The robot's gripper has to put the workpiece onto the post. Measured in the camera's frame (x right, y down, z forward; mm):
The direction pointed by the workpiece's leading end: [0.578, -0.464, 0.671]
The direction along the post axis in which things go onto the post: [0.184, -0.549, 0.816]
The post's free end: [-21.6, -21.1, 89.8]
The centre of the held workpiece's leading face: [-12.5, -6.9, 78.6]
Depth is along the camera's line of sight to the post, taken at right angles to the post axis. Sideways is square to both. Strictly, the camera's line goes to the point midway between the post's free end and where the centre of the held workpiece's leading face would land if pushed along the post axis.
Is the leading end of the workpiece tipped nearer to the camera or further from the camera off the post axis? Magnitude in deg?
17° nearer
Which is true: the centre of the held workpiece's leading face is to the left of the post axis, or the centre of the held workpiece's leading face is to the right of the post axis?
Right
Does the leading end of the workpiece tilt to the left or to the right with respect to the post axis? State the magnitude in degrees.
18° right
